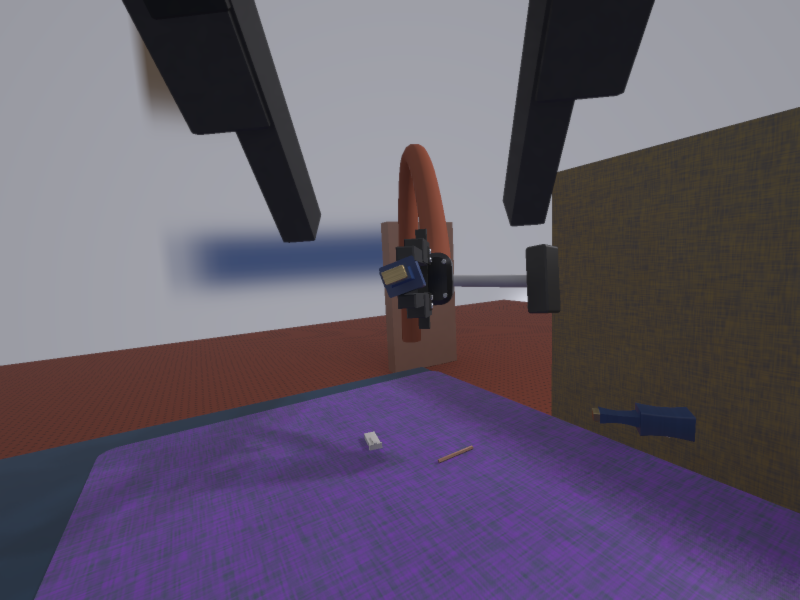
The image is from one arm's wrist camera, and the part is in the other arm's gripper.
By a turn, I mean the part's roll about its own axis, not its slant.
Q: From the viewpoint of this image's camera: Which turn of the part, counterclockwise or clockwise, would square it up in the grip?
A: Clockwise

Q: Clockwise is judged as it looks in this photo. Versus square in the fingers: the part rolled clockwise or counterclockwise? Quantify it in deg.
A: 19 degrees counterclockwise
